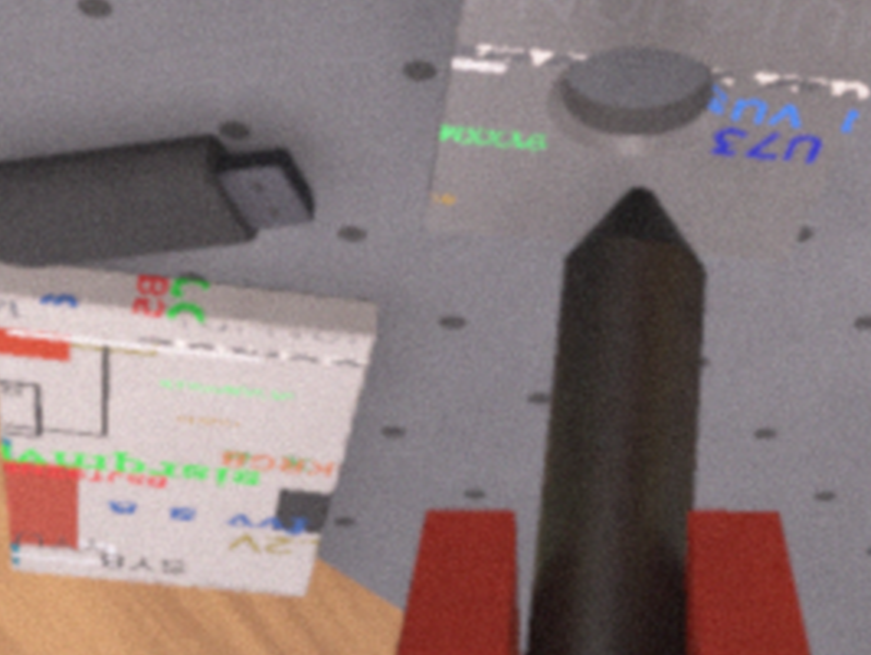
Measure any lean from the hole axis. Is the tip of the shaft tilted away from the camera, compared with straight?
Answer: No
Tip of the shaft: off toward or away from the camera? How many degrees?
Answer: Toward, 5.9°
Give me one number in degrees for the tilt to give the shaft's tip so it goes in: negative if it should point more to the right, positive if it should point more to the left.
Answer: +4.9°
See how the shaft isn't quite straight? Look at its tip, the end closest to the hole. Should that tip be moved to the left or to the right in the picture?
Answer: Left
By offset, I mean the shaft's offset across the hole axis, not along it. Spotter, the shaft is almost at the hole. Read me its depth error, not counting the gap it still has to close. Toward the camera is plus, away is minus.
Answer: -4 mm
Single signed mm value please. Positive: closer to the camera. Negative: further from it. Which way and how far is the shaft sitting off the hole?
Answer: -4
